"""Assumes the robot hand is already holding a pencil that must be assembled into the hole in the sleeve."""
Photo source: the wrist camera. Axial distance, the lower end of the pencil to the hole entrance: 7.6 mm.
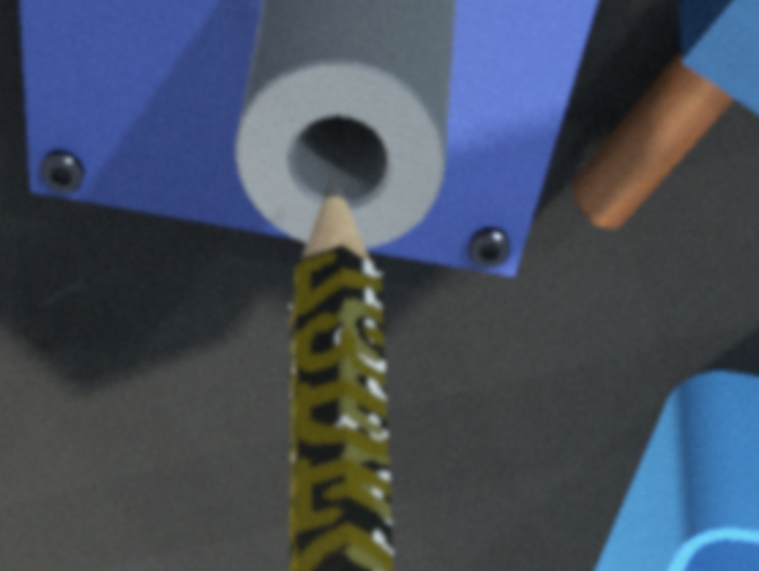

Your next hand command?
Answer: Tilt the pencil's back end 5 degrees left, pivoting on its leading end. Move the pencil 2.4 mm away from the camera. Then slide it straight in.

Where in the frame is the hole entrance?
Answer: [340, 162]

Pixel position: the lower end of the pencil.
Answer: [333, 184]

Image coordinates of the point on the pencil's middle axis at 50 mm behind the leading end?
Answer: [339, 508]

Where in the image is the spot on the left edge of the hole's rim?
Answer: [292, 155]

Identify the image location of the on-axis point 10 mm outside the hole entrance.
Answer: [333, 216]

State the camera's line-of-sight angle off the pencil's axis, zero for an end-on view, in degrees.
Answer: 36 degrees

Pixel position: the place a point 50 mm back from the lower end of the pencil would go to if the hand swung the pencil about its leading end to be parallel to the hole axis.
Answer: [291, 507]

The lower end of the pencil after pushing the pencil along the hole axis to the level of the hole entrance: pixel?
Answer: [339, 144]

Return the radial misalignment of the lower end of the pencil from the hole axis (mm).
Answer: 2.5 mm
